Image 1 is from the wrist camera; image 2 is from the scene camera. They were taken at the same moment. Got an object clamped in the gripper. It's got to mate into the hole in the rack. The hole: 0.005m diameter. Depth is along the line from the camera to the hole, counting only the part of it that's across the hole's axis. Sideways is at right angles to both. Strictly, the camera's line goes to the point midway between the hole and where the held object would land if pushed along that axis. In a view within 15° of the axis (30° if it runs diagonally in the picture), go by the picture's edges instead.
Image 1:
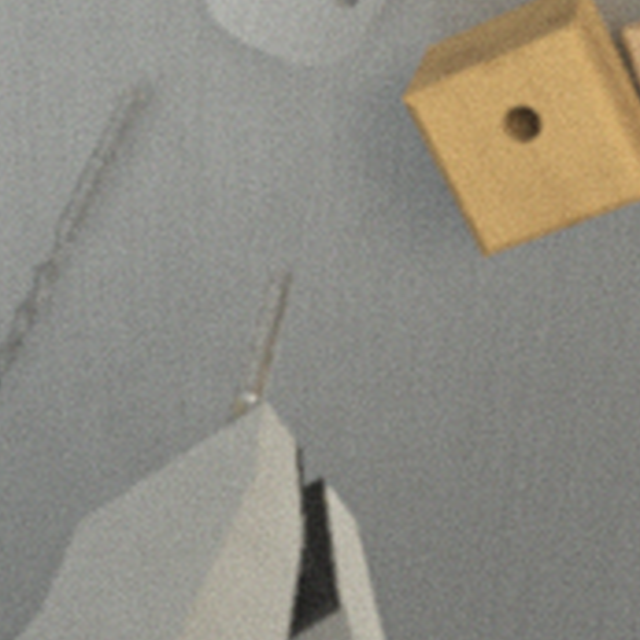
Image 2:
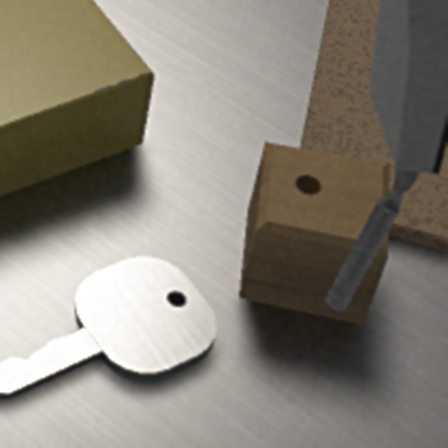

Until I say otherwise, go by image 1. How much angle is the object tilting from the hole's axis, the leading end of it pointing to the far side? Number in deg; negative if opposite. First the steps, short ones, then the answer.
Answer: Leading end at [281, 280]
20 mm back along its center line: [256, 369]
If it were straight, that would be at [239, 356]
The difference has a component of 6.5 px to the far side
At about 7.33 px/mm, that's 6.5 / 7.33 = 0.9 mm
Its rear end leans asin(0.9 / 20) = 3° that way, so its leading end points to the near side
So: -3
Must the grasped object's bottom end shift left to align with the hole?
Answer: no
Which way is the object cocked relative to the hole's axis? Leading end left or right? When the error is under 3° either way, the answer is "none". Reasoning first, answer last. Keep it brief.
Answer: Leading end at [281, 280]
20 mm back along its center line: [256, 369]
If it were straight, that would be at [239, 356]
The difference has a component of 20.3 px right
At about 8.73 px/mm, that's 20.3 / 8.73 = 2.3 mm
Its rear end leans asin(2.3 / 20) = 7° that way, so its leading end points left
So: left
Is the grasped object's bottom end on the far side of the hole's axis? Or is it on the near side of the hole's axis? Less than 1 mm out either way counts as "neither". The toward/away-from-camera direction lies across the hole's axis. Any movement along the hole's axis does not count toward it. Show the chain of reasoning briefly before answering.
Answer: Image 1: leading end at [281, 280], hole at [522, 124]
Image 2: leading end at [335, 303], hole at [308, 184]
Let g be the gap along the axis, d the offset away from image 1's camera, and s the offset to the right in image 1
s ≈ -20.0 mm
In image 1 it looks 26.4 mm out along the axis: 0.35 g + 0.93 d + 0.15 s = 26.4
In image 2 it looks -18.4 mm out along the axis: 0.66 g - 0.46 d + 0.59 s = -18.4
Solving: g = 9.5 mm, d = 28.0 mm
So: far side
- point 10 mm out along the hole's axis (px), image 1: [514, 153]
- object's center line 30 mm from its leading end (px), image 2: [394, 194]
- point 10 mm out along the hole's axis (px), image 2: [318, 151]
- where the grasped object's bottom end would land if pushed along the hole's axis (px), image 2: [324, 334]
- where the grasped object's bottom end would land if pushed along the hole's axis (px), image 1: [298, 248]
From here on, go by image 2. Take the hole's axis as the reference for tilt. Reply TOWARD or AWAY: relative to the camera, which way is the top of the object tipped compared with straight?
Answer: AWAY
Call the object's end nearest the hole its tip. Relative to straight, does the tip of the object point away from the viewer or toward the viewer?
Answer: toward
